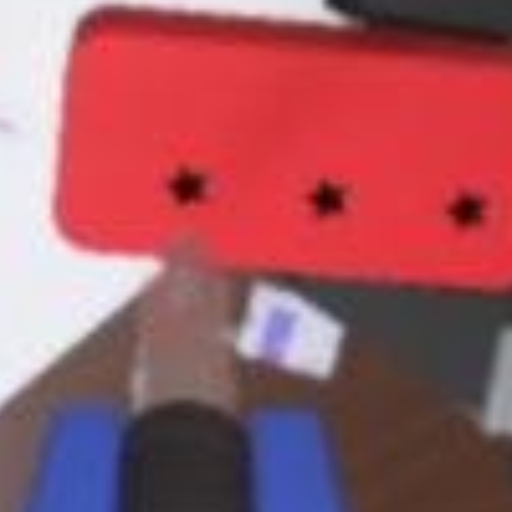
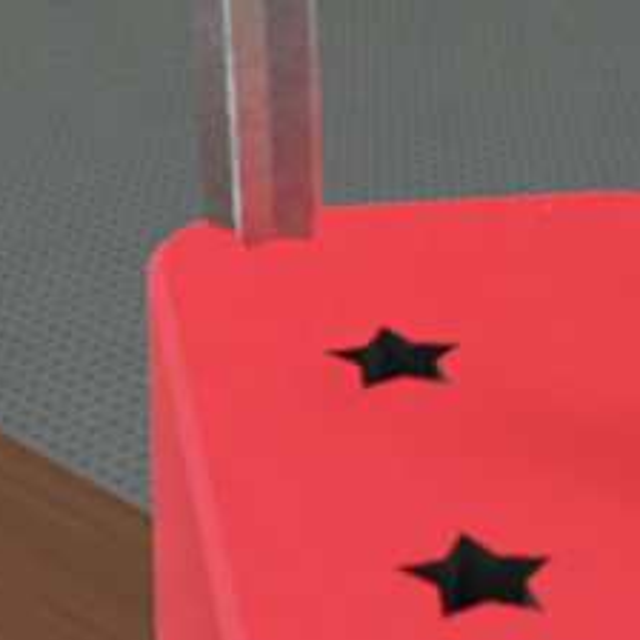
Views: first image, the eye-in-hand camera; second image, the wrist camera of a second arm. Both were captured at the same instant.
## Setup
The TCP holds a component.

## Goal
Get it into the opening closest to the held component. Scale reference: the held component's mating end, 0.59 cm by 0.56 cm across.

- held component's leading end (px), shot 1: [184, 246]
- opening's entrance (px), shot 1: [187, 186]
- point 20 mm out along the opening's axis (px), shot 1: [191, 225]
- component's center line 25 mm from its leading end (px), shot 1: [184, 315]
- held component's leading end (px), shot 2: [267, 226]
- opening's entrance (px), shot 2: [395, 358]
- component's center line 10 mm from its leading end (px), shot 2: [258, 20]
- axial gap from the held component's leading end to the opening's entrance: 8 mm
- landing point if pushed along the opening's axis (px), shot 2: [265, 366]
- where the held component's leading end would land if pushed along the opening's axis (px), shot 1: [182, 231]
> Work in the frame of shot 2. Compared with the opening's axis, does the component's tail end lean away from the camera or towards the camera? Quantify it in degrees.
0°
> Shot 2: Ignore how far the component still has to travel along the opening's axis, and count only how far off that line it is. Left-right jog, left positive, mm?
-7 mm
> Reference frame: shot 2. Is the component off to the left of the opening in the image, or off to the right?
It's off to the left.
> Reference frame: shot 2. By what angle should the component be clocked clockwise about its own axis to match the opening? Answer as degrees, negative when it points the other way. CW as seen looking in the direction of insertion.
4
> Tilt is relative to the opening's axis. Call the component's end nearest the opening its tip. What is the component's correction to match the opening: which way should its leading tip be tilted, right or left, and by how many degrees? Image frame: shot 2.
Left, 3 degrees
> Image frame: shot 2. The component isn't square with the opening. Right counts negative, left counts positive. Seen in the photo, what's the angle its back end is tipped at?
3°
